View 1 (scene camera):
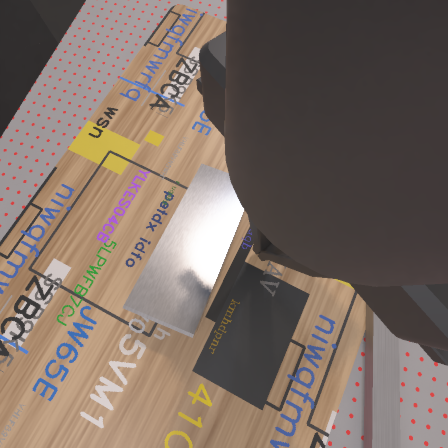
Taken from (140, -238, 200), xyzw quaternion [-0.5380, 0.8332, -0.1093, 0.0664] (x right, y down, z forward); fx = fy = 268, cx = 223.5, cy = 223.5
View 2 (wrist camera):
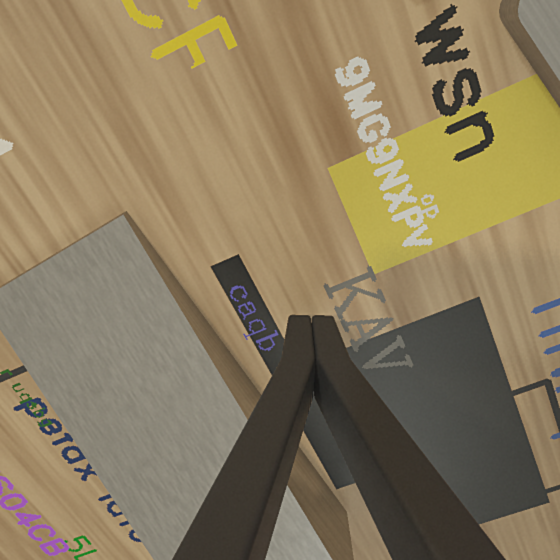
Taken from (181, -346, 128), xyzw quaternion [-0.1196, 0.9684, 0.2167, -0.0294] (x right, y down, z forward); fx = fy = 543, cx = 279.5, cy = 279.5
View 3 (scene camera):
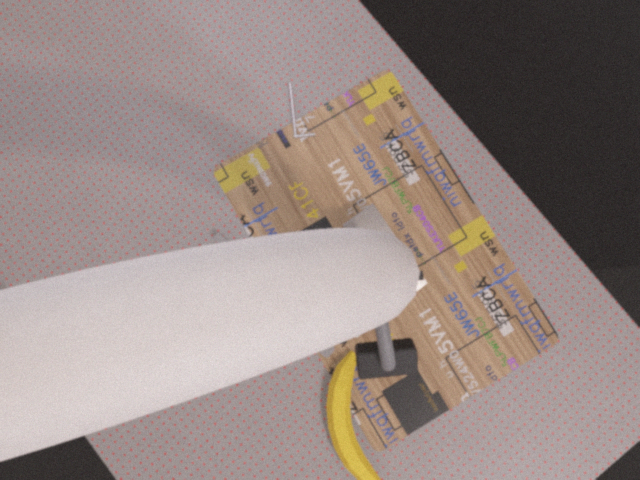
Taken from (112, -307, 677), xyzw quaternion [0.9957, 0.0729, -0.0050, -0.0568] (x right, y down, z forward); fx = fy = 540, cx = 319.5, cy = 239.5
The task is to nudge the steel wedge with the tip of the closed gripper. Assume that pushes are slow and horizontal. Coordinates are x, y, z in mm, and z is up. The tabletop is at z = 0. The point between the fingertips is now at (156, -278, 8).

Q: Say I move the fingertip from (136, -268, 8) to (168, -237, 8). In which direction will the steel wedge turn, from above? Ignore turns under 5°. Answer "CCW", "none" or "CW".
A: CCW
